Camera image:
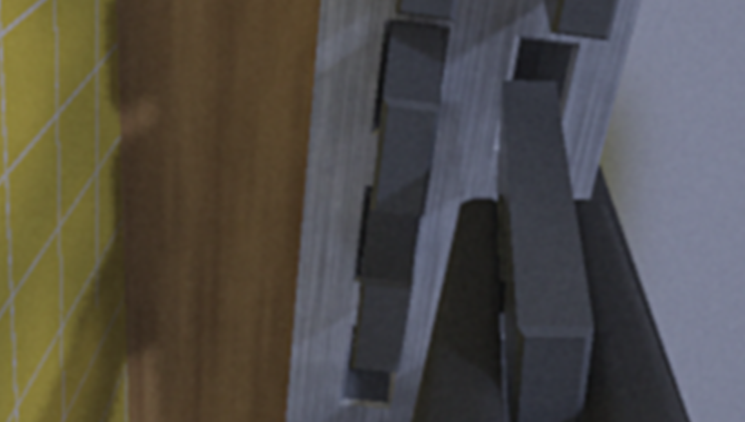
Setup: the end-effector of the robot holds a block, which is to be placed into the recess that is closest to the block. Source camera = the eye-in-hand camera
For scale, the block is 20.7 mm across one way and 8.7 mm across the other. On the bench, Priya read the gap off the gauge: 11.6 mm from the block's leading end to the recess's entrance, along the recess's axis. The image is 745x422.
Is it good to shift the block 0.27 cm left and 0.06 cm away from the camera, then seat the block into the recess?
Not yet. That move goes the wrong way. Tilt the block's back end 2° toward the camera, pivoting on its tip. Roll it 7° clockwise, as seen from its back end. Move the block 0.27 cm right and 0.06 cm away from the camera. Then slide it straight in.

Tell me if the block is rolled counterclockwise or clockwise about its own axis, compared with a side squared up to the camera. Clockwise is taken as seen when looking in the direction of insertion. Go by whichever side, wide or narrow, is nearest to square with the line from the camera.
Clockwise

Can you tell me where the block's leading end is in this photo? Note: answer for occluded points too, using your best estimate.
(524, 131)

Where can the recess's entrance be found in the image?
(535, 97)

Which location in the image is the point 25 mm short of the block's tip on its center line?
(533, 227)

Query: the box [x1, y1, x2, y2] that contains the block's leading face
[501, 82, 549, 177]

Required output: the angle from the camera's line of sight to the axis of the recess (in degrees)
30

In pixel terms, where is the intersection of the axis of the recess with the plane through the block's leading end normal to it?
(541, 132)

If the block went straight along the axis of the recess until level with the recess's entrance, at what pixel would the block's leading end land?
(520, 97)

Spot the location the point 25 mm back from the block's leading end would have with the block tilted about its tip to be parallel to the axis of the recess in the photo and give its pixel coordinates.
(536, 221)
